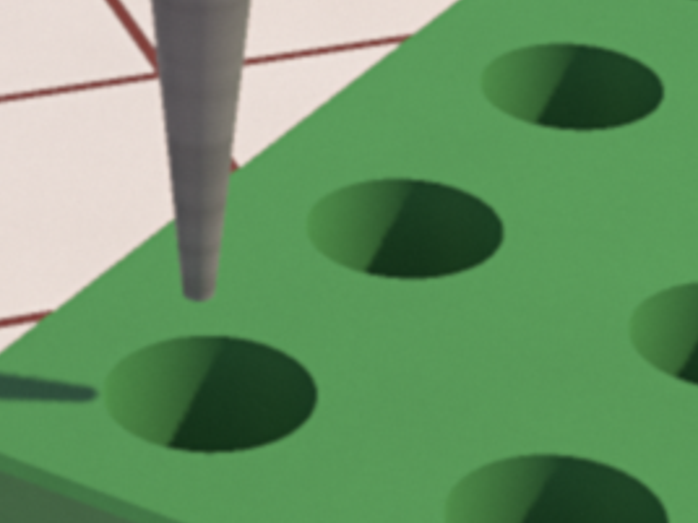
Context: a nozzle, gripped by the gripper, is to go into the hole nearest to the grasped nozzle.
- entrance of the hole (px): (210, 392)
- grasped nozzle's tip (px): (198, 293)
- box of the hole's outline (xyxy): [102, 335, 317, 453]
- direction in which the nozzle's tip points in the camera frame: [-0.03, 0.76, 0.64]
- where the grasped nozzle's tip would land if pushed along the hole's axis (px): (197, 404)
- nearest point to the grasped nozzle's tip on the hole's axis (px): (211, 281)
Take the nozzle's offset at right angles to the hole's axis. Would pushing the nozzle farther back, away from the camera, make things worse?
No
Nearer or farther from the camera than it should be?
nearer
